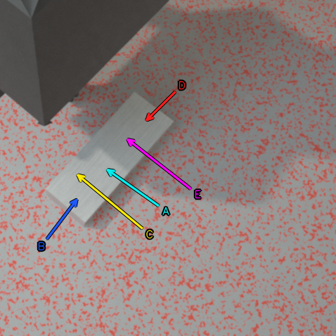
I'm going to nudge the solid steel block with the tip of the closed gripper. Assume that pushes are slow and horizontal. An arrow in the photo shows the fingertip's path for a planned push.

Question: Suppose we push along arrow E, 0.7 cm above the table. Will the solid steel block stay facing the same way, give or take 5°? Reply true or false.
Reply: false
